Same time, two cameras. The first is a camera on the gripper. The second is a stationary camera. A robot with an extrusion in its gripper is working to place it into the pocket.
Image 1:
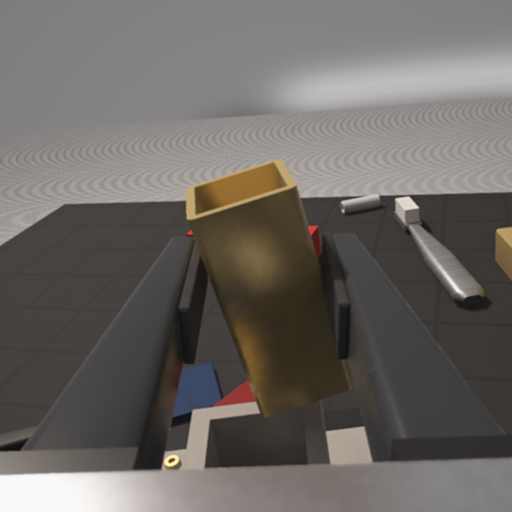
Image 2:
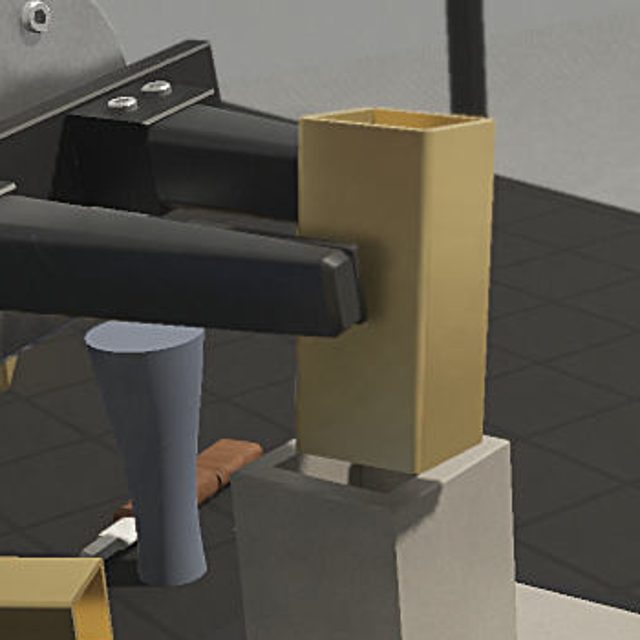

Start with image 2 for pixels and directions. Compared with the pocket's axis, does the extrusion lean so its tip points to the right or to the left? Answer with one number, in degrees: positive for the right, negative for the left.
-5
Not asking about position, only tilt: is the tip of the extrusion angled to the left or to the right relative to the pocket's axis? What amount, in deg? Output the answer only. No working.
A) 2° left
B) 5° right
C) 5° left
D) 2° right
C
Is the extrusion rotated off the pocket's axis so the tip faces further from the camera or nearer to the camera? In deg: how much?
nearer, 6°
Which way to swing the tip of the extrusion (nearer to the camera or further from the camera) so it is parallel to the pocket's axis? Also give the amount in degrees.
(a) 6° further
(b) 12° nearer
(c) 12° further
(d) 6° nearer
a
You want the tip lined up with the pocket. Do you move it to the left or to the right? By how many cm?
left, 0.27 cm
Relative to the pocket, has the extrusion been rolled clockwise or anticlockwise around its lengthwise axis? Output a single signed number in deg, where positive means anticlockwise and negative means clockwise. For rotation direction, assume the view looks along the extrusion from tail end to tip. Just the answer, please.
7
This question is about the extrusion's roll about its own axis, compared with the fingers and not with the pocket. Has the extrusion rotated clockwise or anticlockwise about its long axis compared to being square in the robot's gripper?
anticlockwise
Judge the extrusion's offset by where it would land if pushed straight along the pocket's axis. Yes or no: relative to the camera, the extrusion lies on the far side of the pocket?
No
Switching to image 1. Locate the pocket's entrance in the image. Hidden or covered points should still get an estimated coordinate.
[255, 448]
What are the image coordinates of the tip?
[299, 375]
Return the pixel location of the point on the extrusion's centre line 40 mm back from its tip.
[246, 212]
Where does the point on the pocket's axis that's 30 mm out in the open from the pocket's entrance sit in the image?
[231, 327]
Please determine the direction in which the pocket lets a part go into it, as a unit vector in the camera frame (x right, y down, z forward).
[0.13, 0.90, 0.43]
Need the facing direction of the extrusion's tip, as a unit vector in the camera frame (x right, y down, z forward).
[0.27, 0.87, 0.41]
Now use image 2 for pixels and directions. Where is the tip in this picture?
[390, 445]
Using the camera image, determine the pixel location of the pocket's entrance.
[371, 455]
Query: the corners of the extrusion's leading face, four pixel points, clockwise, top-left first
[290, 451], [363, 419], [485, 440], [419, 475]
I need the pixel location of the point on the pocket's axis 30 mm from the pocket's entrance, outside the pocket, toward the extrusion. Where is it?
[358, 262]
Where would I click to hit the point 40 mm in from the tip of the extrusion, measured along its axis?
[398, 158]
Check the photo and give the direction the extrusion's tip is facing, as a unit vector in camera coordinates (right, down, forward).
[-0.05, 0.96, 0.28]
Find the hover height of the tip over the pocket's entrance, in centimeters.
0.78 cm
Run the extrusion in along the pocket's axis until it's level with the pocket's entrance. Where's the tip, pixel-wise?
[393, 497]
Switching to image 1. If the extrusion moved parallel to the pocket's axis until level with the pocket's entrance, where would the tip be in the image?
[303, 403]
